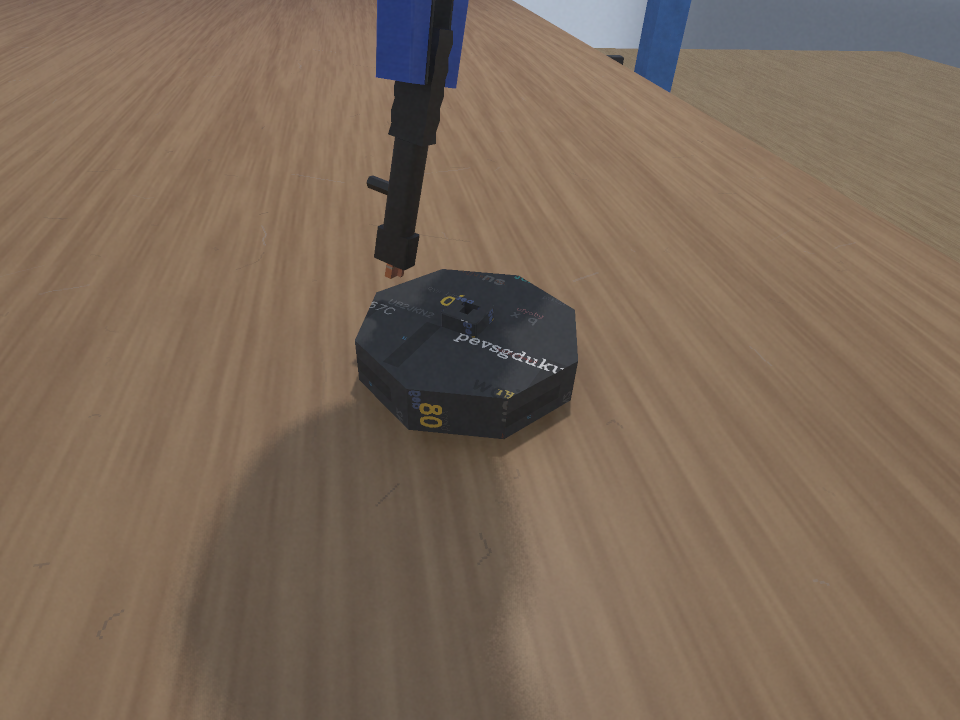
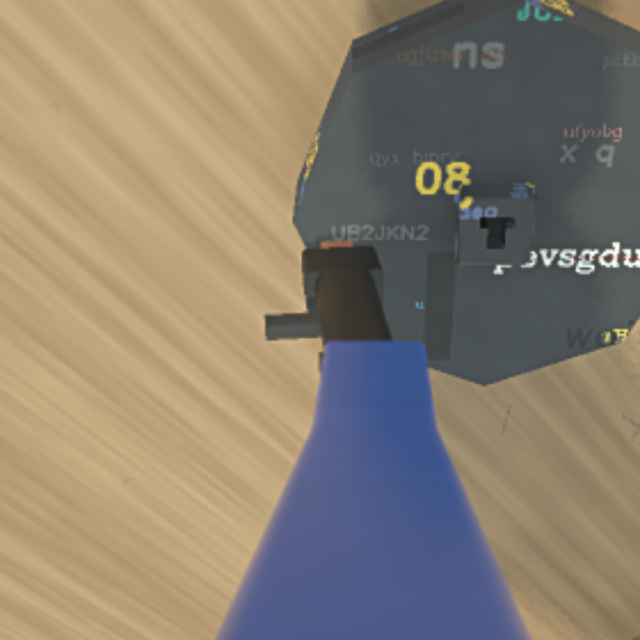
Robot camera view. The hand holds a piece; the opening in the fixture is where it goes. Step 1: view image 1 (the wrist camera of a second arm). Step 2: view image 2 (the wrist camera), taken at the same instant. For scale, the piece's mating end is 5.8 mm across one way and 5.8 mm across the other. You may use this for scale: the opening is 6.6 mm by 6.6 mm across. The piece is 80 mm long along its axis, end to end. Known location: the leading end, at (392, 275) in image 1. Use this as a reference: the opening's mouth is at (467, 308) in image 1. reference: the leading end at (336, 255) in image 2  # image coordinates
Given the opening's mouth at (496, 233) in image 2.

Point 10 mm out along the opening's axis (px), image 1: (468, 283)
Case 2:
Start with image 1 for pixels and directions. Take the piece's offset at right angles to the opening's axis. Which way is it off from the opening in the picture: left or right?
Left
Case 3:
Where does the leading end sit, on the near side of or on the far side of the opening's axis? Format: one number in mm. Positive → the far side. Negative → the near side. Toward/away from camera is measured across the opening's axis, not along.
14.5
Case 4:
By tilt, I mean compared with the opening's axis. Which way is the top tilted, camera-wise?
Away from the camera.
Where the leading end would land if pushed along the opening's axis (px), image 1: (392, 286)
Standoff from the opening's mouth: 4.7 mm
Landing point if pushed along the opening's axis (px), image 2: (336, 242)
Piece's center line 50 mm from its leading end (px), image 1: (413, 132)
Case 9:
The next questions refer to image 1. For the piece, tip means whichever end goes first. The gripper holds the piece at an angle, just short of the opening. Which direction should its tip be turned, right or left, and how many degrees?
Right, 10 degrees
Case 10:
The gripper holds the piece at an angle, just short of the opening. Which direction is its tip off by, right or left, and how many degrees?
Left, 10 degrees
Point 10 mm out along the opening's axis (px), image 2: (502, 260)
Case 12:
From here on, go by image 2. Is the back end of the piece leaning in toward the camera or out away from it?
toward
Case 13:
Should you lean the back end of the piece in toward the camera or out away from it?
away
